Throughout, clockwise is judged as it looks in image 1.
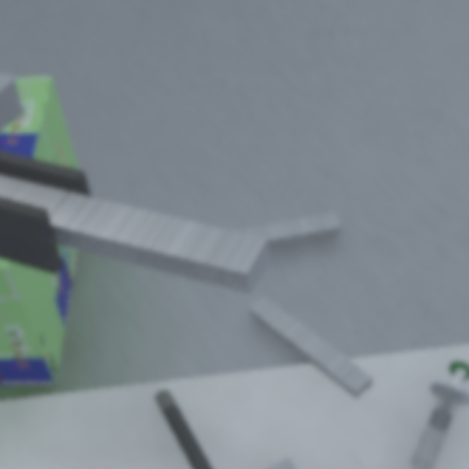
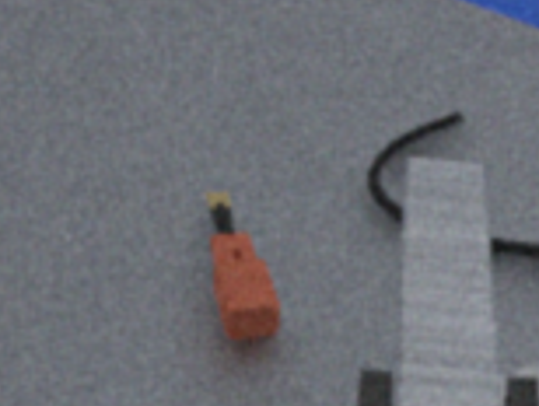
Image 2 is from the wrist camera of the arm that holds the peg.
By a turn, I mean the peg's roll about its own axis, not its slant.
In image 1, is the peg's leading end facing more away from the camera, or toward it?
toward
